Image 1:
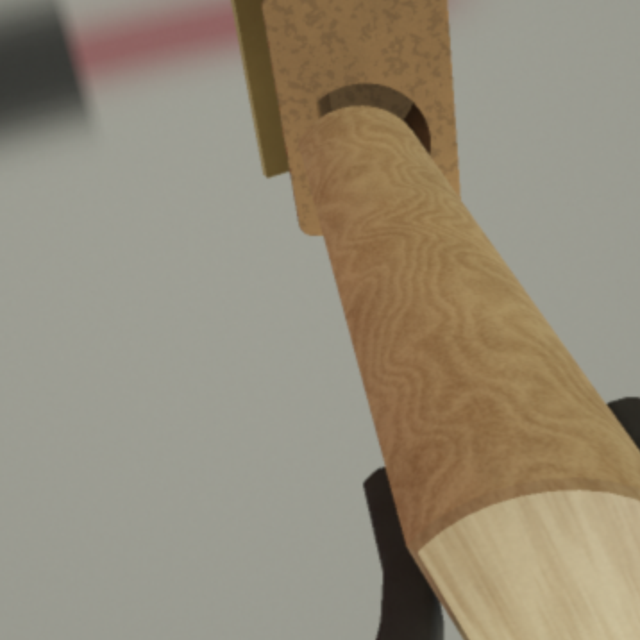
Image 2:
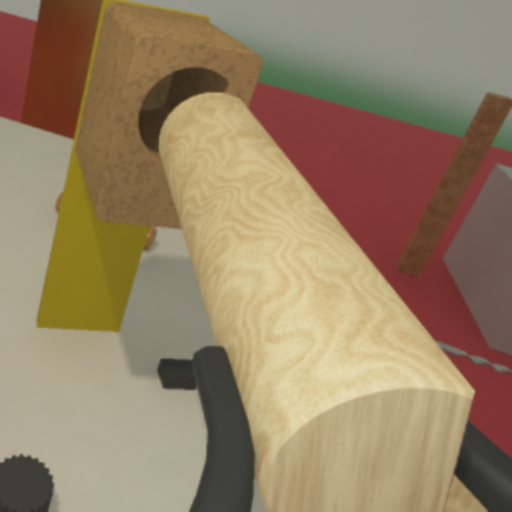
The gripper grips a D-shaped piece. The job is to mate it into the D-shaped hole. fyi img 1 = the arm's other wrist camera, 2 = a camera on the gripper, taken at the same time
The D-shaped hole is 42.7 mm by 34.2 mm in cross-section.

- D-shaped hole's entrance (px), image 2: (188, 117)
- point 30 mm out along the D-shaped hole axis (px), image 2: (213, 147)
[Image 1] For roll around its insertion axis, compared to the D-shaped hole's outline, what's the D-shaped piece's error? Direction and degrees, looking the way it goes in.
Counterclockwise 17.1°
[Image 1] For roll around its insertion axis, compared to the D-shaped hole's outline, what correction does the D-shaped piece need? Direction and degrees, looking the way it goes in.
Clockwise 17.1°
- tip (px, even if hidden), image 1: (354, 168)
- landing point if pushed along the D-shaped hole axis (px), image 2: (192, 121)
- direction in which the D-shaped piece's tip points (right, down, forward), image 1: [0.00, -0.43, 0.90]
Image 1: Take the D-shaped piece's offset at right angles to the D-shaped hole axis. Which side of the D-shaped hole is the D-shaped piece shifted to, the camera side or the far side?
The camera side, 1.2 mm.
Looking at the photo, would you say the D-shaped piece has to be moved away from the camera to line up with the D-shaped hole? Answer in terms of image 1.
Yes
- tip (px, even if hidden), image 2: (209, 141)
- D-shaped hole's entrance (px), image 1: (362, 147)
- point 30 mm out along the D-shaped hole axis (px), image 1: (364, 184)
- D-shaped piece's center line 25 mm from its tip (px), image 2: (223, 167)
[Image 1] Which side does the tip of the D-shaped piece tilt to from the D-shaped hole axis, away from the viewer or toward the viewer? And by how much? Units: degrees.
0.3° away
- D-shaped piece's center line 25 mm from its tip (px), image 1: (369, 203)
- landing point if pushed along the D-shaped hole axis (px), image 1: (354, 144)
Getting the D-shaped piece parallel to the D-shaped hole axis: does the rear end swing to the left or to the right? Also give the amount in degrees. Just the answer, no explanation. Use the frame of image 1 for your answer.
9.0° left
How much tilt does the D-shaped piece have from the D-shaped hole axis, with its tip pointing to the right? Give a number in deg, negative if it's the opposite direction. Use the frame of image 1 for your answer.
-9.0
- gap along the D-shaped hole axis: 20.6 mm
